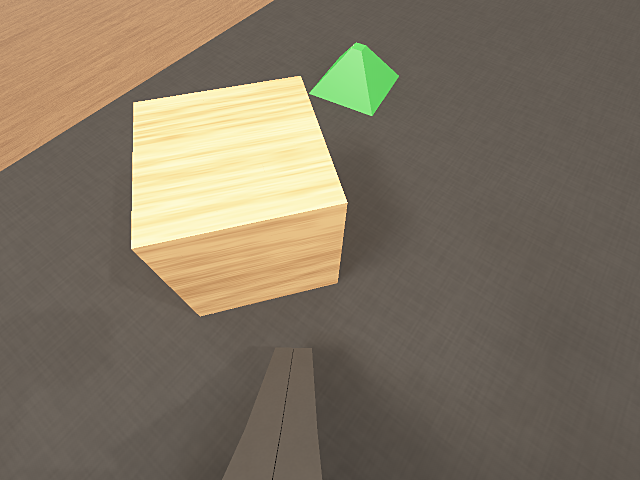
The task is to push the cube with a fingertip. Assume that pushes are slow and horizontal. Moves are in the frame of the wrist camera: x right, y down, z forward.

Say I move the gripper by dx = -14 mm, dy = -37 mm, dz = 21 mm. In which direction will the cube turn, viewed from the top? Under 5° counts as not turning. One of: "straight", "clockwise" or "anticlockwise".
straight

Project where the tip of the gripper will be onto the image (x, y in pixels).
(265, 258)

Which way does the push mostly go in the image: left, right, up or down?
up

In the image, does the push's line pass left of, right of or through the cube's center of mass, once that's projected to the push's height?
Through it
